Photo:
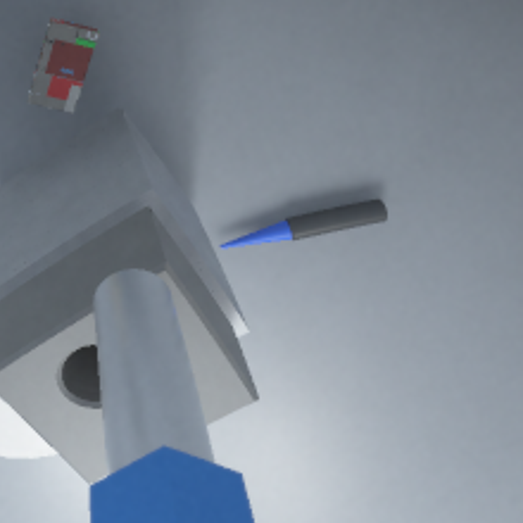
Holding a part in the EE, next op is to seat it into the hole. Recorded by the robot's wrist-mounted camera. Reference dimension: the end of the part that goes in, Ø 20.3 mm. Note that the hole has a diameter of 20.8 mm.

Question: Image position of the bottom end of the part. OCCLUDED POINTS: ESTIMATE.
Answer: [132, 300]
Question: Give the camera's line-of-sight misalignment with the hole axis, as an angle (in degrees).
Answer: 35°
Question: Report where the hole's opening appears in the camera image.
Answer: [97, 376]
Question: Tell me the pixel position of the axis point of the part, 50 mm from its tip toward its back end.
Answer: [152, 415]
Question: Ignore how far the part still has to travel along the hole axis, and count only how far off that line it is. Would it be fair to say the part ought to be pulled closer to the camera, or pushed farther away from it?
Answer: pushed
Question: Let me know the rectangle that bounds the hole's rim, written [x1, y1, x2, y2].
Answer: [61, 347, 132, 404]
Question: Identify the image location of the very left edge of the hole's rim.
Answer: [61, 380]
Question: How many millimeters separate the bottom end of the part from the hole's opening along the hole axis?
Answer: 7.2 mm
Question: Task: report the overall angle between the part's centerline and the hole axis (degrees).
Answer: 0°
